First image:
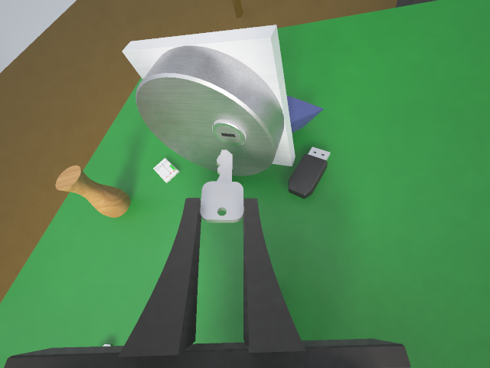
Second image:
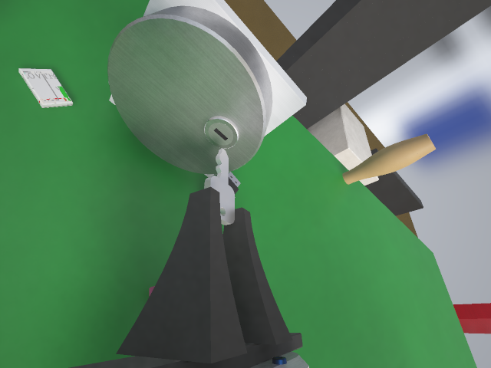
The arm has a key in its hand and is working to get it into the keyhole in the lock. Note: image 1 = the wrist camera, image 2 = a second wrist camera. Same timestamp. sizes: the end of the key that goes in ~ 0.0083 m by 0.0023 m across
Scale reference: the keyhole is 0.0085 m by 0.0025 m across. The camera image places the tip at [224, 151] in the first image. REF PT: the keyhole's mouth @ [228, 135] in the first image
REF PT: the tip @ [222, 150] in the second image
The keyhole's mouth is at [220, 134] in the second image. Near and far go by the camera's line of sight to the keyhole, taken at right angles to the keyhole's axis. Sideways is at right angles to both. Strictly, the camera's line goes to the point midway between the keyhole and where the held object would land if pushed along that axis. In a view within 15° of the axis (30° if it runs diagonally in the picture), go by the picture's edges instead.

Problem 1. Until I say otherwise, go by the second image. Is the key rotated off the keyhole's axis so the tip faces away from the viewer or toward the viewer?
Toward
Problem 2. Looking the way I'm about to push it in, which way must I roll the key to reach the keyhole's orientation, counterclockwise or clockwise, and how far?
Counterclockwise, 18.7°.
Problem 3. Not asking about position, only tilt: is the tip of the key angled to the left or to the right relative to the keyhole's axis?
Left
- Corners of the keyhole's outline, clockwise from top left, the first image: [220, 132], [234, 134], [235, 137], [222, 135]
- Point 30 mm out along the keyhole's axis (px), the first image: [206, 181]
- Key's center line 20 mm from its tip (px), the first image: [223, 185]
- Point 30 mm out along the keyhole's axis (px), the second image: [200, 170]
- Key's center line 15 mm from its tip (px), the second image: [221, 175]
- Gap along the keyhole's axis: 12.8 mm
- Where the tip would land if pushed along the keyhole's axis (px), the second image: [229, 136]
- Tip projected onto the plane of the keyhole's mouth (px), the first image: [232, 131]
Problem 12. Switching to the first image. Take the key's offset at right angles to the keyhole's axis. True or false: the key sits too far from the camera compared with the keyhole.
False
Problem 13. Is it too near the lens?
Yes
